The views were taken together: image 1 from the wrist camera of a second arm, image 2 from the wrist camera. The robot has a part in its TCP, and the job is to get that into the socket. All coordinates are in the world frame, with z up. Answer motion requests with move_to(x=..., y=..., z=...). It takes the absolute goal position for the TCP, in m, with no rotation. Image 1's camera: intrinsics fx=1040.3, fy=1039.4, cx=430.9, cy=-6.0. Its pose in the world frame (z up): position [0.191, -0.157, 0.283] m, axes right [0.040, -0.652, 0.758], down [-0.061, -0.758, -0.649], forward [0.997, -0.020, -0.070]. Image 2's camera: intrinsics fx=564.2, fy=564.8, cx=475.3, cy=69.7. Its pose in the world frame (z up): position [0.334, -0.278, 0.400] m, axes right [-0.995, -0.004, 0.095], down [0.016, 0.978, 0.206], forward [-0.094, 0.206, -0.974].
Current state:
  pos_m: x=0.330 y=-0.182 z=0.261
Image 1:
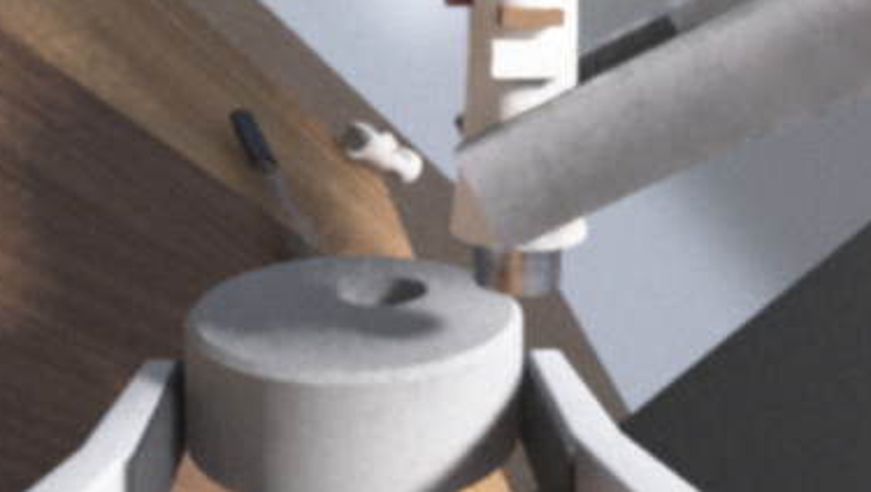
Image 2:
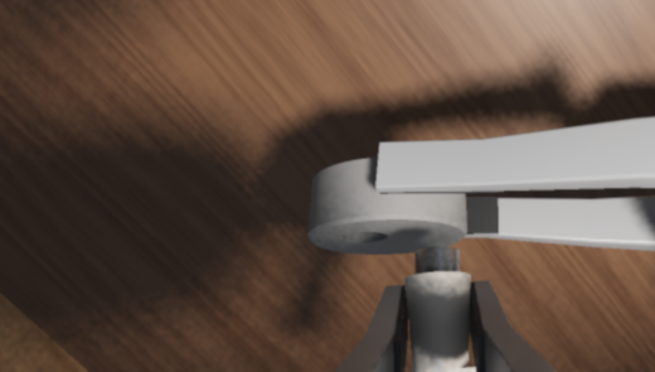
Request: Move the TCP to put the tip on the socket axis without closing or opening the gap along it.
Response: move_to(x=0.352, y=-0.169, z=0.246)

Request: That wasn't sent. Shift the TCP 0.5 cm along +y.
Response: move_to(x=0.330, y=-0.177, z=0.261)
